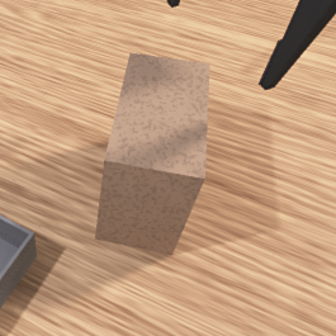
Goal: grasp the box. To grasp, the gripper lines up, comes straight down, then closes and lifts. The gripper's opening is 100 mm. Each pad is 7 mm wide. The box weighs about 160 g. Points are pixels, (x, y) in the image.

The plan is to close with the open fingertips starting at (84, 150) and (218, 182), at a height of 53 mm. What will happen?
It's held firmly, and lifts cleanly.
